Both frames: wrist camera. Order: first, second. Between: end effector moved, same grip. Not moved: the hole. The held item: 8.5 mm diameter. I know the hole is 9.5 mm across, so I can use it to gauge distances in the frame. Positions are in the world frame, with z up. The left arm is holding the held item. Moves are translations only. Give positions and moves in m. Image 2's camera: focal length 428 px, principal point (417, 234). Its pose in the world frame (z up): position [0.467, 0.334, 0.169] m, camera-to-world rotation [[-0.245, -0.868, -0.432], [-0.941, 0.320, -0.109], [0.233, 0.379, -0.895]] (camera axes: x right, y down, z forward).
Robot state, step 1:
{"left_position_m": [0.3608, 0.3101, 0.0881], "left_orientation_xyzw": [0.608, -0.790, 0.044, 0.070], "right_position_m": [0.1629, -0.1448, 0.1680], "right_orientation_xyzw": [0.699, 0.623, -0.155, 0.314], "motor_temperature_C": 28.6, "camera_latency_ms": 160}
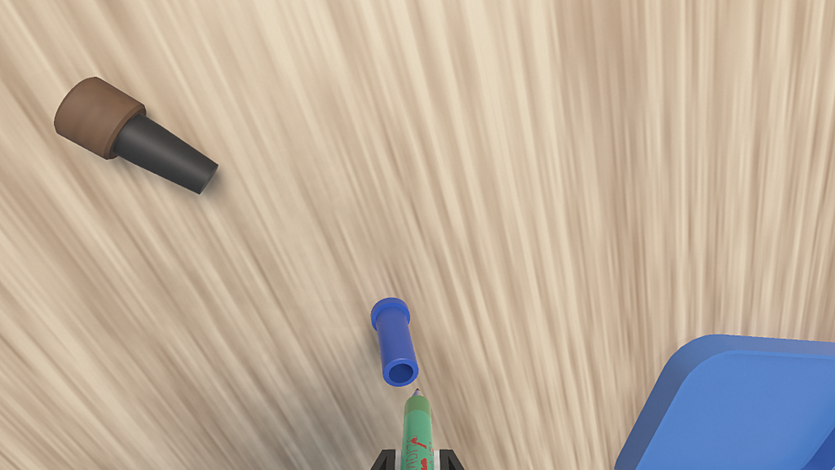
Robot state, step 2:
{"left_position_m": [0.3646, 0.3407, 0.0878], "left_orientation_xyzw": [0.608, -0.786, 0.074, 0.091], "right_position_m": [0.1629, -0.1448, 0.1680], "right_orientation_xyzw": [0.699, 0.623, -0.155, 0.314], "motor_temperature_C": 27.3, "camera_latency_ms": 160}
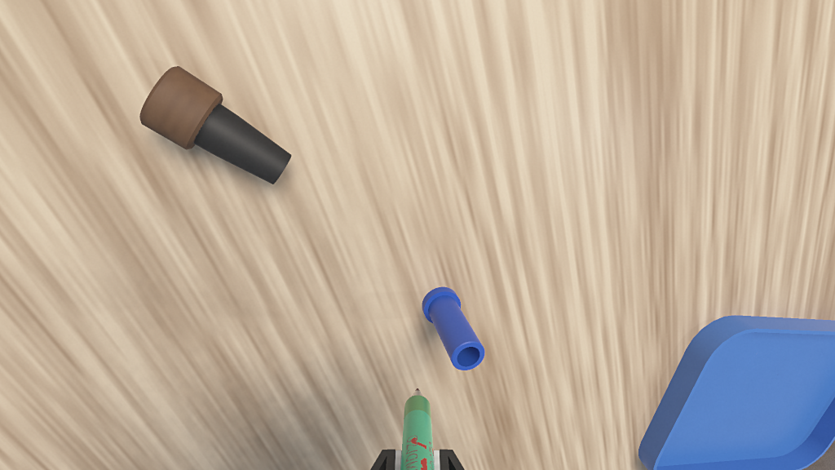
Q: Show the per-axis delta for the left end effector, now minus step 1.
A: [0.0038, 0.0306, -0.0003]
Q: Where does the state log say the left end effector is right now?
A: [0.3646, 0.3407, 0.0878]
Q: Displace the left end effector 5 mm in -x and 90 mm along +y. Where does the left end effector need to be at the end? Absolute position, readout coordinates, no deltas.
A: [0.3596, 0.4307, 0.0878]
